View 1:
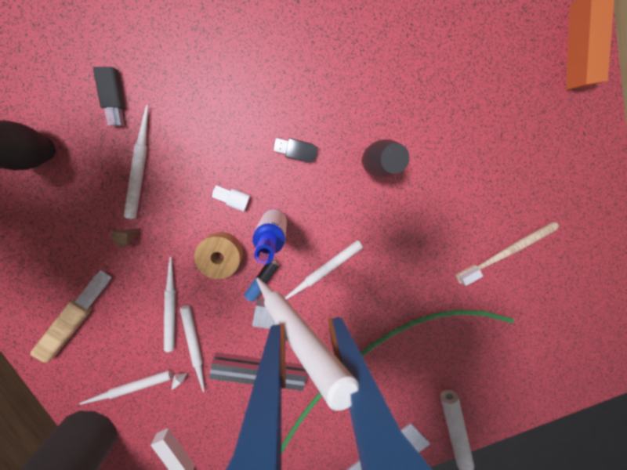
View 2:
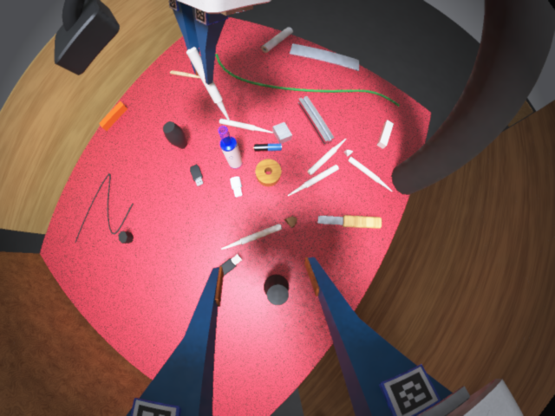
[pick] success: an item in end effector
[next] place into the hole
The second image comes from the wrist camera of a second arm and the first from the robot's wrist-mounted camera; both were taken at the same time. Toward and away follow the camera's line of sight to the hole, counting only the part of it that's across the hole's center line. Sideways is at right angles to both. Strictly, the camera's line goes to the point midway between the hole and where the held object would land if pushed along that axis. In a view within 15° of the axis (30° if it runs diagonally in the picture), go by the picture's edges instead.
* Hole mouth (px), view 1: (264, 254)
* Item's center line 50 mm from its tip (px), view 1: (282, 311)
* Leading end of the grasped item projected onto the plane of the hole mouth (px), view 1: (259, 271)
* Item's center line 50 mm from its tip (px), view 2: (213, 92)

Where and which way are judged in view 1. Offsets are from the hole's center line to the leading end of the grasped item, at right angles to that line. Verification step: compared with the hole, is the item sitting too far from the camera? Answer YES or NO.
YES
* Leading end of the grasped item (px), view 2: (229, 121)

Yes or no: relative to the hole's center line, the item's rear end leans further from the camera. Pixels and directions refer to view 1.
No

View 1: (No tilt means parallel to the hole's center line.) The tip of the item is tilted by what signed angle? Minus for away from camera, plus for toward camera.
-8°
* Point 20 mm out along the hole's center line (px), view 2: (219, 122)
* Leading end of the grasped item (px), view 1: (257, 279)
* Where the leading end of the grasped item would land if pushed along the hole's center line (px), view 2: (231, 126)
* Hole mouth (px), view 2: (222, 129)
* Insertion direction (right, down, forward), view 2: [0.00, 0.18, 0.98]
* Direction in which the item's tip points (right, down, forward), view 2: [0.23, 0.40, 0.89]

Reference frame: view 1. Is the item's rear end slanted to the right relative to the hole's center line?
Yes

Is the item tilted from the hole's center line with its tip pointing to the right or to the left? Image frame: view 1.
Left
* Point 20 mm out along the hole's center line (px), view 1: (261, 264)

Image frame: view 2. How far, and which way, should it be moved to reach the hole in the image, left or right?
12 mm left

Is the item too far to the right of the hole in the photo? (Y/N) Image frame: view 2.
Y
